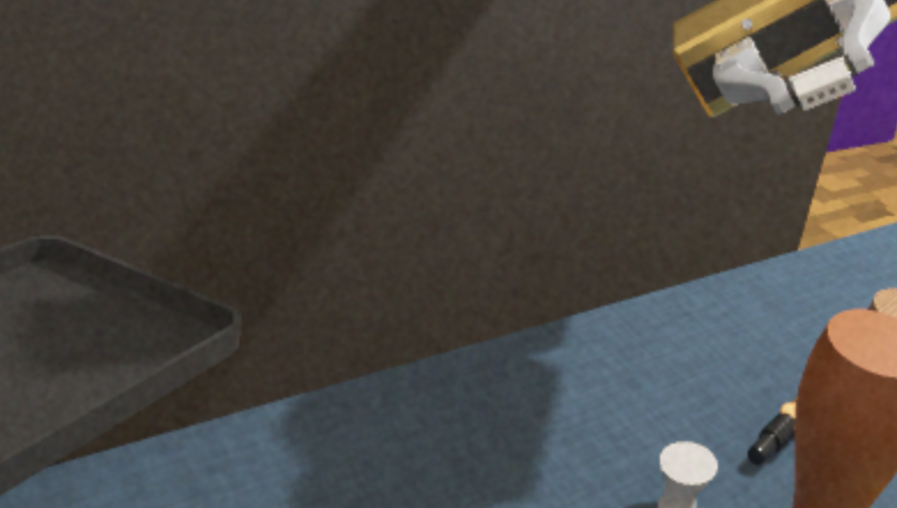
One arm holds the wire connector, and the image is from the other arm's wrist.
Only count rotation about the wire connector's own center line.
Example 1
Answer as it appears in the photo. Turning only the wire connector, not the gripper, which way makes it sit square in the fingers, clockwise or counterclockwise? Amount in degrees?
Counterclockwise, 6°
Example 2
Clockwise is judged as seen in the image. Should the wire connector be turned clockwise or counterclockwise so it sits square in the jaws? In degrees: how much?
Counterclockwise, 6°
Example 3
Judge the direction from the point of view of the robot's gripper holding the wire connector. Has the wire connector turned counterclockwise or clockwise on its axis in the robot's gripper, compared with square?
Counterclockwise
